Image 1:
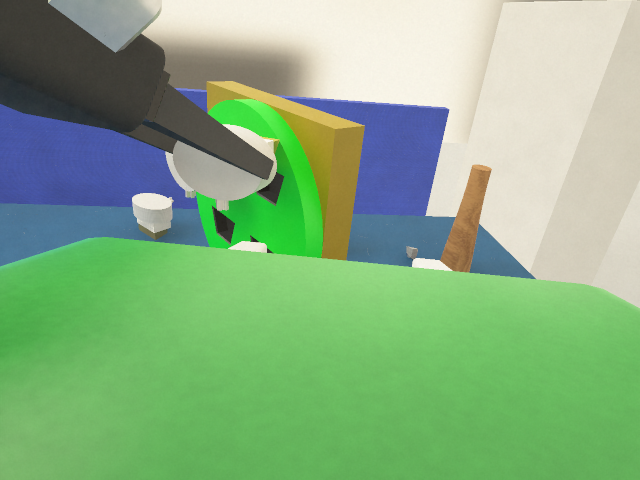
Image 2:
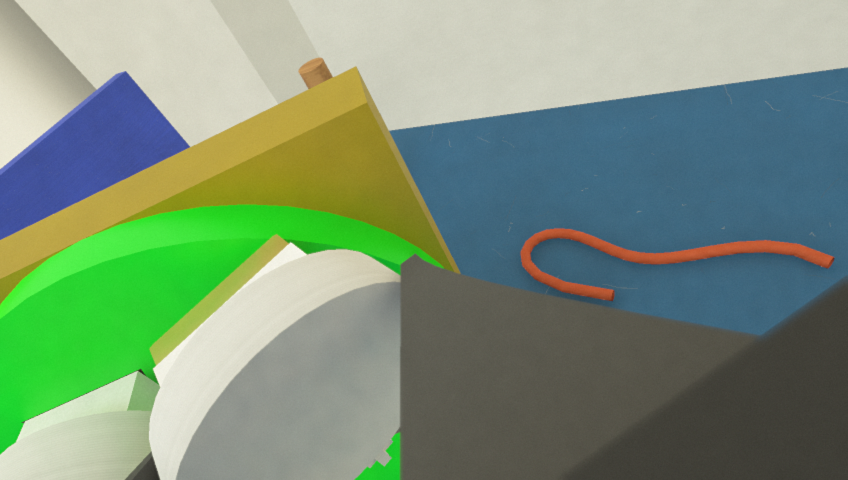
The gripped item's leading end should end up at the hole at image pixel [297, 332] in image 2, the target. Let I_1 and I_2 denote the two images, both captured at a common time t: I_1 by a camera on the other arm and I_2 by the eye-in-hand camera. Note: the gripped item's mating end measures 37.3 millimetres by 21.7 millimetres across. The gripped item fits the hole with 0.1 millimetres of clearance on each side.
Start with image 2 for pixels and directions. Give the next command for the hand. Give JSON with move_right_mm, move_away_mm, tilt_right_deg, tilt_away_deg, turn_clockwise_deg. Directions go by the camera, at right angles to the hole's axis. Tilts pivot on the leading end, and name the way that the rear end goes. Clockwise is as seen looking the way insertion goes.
{"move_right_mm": 13.8, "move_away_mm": 18.2, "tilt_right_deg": -22, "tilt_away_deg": 20, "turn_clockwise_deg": 3}
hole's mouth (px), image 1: (266, 183)
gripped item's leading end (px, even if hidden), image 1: (254, 152)
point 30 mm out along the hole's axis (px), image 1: (226, 191)
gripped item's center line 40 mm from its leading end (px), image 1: (219, 163)
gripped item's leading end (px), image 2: (243, 313)
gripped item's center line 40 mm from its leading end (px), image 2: (314, 400)
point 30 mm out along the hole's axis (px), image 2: (299, 425)
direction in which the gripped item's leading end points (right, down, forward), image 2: [-0.60, -0.30, 0.74]
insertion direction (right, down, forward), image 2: [-0.21, -0.63, 0.75]
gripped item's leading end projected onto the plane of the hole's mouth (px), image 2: (246, 287)
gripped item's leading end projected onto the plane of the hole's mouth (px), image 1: (266, 150)
